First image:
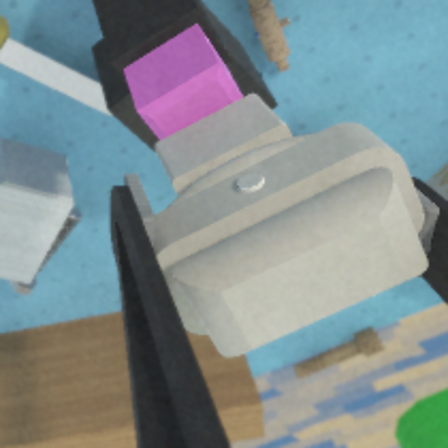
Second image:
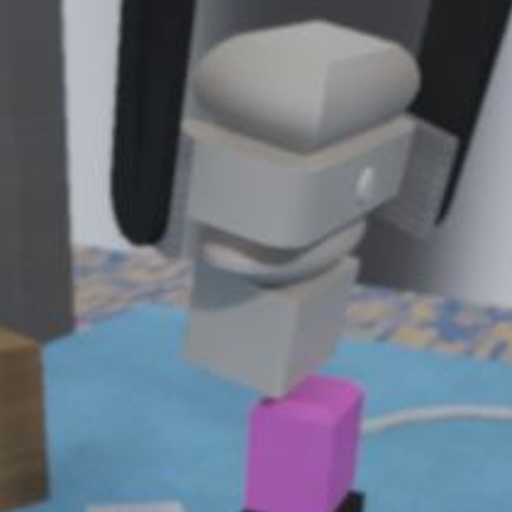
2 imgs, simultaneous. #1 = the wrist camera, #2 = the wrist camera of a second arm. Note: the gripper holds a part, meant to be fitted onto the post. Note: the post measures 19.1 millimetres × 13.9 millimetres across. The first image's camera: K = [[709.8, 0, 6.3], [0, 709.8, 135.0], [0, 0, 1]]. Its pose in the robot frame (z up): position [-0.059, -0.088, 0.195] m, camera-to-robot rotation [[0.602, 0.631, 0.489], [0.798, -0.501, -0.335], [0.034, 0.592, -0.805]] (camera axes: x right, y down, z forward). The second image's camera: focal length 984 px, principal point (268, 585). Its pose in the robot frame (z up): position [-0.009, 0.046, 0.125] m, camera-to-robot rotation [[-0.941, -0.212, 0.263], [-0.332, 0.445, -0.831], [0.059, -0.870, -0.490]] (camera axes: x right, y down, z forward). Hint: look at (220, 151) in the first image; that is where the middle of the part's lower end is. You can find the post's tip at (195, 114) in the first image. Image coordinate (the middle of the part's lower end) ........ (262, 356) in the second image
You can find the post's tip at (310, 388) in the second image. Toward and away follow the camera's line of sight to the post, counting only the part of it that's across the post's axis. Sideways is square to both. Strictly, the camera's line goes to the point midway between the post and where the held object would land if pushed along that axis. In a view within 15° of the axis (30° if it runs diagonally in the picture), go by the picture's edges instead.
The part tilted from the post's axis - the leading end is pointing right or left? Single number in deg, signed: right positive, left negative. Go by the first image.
-5.2
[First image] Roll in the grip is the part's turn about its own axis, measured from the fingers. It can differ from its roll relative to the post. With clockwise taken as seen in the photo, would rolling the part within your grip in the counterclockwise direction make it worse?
Yes
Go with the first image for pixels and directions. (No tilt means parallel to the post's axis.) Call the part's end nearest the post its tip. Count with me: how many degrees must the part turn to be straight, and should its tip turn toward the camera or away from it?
10.8 degrees, toward the camera.
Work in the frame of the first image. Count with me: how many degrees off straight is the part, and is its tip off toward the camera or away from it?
10.8 degrees, away from the camera.
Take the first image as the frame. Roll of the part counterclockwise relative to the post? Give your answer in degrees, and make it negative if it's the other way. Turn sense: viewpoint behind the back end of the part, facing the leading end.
-6.9
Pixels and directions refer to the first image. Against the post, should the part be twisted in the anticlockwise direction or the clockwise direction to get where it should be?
anticlockwise
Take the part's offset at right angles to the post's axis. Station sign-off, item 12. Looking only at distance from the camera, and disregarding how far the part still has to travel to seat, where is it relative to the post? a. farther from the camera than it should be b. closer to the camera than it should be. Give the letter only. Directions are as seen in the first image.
a
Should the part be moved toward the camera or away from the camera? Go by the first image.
toward the camera
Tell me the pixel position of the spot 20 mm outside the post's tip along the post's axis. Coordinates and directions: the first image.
(222, 176)
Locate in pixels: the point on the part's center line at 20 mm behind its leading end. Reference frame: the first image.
(252, 198)
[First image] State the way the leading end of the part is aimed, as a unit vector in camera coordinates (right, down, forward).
[-0.03, -0.41, 0.91]
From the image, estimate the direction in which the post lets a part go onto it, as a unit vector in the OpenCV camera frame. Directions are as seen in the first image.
[-0.03, -0.59, 0.81]
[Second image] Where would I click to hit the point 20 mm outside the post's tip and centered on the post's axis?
(320, 261)
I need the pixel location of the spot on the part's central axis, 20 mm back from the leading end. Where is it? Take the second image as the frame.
(285, 235)
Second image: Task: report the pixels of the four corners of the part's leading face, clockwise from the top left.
(178, 359), (247, 316), (339, 352), (278, 401)
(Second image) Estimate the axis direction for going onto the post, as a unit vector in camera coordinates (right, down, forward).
[-0.06, 0.87, 0.49]
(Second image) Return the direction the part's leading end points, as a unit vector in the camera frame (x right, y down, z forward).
[-0.18, 0.76, 0.62]
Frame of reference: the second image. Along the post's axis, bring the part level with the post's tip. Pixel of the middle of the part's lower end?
(260, 380)
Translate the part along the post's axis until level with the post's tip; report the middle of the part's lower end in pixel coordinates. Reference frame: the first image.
(214, 140)
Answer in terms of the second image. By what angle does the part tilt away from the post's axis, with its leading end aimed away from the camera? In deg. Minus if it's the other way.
9.5
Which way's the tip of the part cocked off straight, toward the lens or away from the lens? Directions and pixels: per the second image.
Away
